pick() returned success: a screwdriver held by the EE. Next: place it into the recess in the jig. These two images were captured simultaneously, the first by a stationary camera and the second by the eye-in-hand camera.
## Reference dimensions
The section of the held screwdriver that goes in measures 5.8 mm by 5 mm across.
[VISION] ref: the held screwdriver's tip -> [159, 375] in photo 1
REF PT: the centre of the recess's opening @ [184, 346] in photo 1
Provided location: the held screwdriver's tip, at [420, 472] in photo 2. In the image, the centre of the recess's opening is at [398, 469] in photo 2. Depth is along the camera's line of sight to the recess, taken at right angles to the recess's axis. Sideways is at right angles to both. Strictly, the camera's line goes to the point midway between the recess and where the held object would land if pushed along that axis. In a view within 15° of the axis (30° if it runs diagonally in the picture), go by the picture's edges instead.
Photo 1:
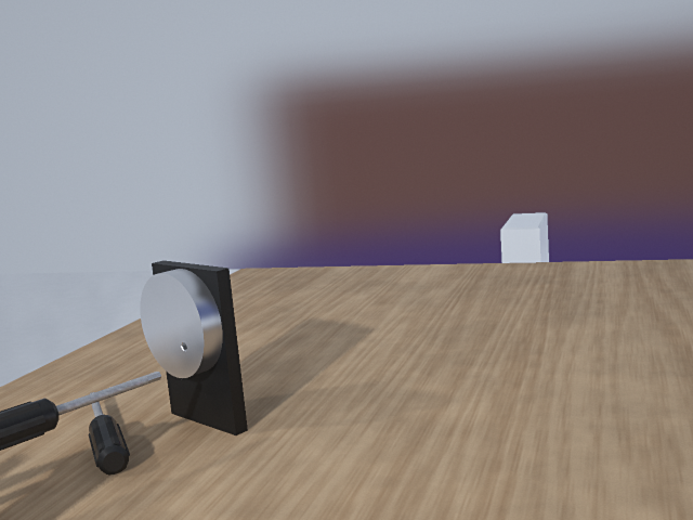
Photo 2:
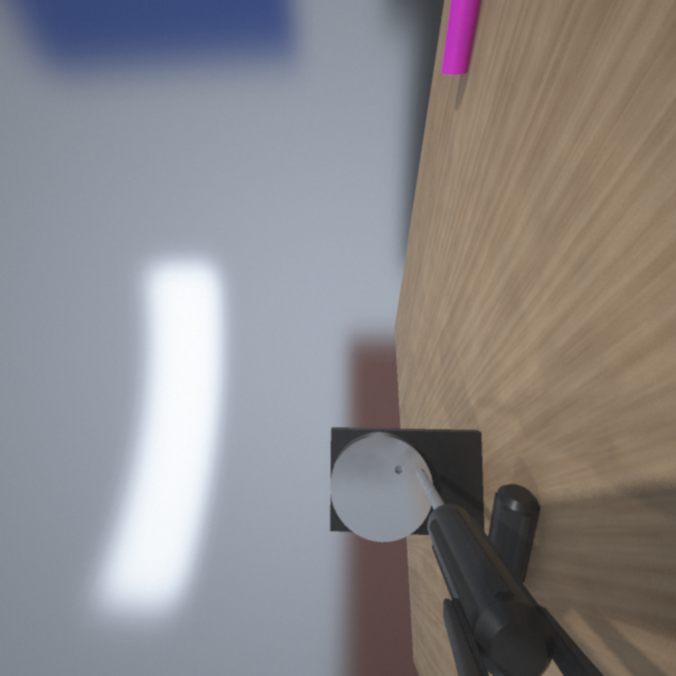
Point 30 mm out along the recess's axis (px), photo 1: [145, 359]
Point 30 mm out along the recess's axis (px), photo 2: [403, 484]
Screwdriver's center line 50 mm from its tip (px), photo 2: [437, 503]
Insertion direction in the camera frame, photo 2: [0.07, 0.09, 0.99]
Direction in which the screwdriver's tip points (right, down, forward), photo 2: [0.07, 0.09, 0.99]
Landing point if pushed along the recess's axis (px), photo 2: [414, 461]
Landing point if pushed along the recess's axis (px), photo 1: [191, 363]
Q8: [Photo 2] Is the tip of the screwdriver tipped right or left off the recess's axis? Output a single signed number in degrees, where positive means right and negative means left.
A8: 0
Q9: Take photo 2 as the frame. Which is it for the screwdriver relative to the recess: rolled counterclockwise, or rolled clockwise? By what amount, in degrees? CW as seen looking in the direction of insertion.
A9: Can't tell exactly from this view: probably between 19° clockwise and 10° counterclockwise. I'd look again from closer, or from another side.
